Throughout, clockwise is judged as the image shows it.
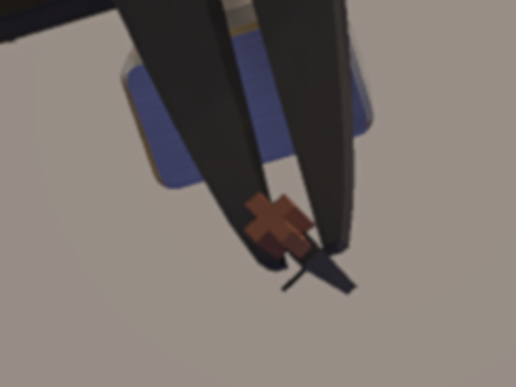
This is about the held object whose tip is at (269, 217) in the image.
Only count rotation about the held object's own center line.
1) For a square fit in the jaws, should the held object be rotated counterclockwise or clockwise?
clockwise
